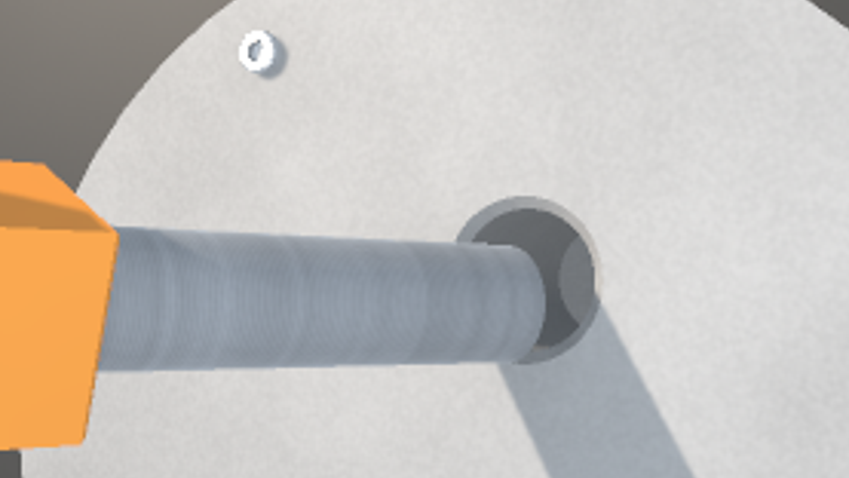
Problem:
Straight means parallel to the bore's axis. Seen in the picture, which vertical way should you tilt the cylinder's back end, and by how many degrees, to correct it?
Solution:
Down, 2.3°
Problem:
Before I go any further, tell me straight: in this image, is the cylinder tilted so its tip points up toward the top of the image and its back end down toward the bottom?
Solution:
No
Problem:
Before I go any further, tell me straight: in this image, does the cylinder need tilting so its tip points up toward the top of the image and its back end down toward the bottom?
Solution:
Yes
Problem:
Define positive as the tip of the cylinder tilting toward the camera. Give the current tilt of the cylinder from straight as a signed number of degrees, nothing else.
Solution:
27.8
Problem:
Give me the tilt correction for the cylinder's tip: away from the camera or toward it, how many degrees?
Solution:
Away from the camera, 27.8°
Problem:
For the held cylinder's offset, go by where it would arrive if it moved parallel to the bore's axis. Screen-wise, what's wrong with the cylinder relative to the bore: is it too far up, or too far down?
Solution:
It's too far down on the screen.
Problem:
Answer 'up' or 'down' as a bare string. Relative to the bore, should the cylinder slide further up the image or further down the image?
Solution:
up
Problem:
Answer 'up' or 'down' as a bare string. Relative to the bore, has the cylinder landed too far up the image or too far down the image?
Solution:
down
